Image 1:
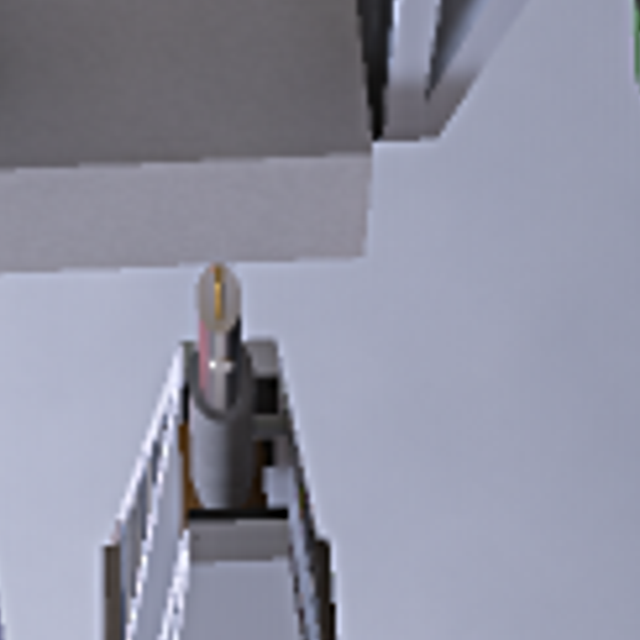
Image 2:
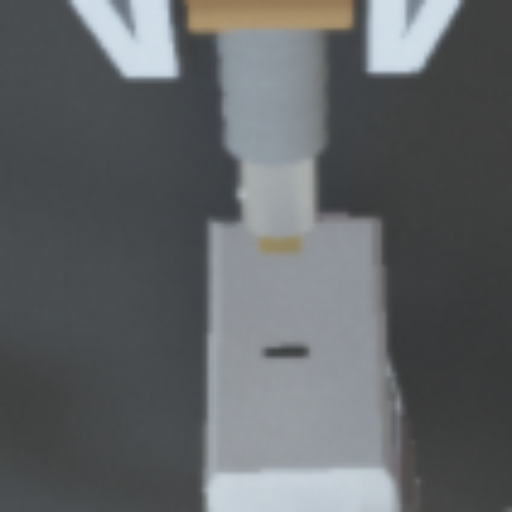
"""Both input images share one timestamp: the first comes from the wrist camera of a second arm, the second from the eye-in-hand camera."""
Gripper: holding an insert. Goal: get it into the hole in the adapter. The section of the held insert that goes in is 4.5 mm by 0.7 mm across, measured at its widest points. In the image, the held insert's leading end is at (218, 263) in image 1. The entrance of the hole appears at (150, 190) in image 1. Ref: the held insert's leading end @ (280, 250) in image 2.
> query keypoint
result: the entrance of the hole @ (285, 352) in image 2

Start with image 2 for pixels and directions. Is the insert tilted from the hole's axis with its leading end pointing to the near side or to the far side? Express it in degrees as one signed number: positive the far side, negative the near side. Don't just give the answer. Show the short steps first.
If it were straight, the insert would be seen about 31° from end-on
It's seen about 31° from end-on
Its tail end leans 31 - 31 = 0°
Answer: 0
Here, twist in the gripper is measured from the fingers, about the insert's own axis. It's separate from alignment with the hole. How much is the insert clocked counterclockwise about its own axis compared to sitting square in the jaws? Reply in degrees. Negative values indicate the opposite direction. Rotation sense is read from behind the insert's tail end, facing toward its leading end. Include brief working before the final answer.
Across its leading end, its midline runs from (259, 251) to (301, 250)
Square in the fingers, that would run from (259, 251) to (301, 250)
So it's rolled about 0°
Answer: 0
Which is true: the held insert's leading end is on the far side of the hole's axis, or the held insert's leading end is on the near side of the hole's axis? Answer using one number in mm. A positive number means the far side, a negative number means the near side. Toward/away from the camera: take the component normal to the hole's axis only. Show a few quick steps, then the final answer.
Image 2: leading end at (280, 250), hole at (285, 352)
Image 1: leading end at (218, 263), hole at (150, 190)
Let g be the gap along the axis, d the offset away from image 2's camera, and s the offset to the right in image 2
s ≈ -0.1 mm
In image 2 it looks 10.5 mm out along the axis: 0.46 g + 0.89 d = 10.5
In image 1 it looks 7.0 mm out along the axis: 0.56 g + 0.05 d - 0.82 s = 7.0
Solving: g = 11.8 mm, d = 5.7 mm
Answer: 5.7
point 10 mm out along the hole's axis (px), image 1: (154, 253)
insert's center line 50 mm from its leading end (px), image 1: (223, 501)
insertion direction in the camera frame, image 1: [0.01, -0.62, -0.78]
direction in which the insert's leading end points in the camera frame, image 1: [0.01, -0.62, -0.79]
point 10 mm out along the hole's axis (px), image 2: (283, 307)
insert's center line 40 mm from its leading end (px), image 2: (271, 15)
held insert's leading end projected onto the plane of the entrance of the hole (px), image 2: (282, 305)
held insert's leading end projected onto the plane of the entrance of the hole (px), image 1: (216, 189)
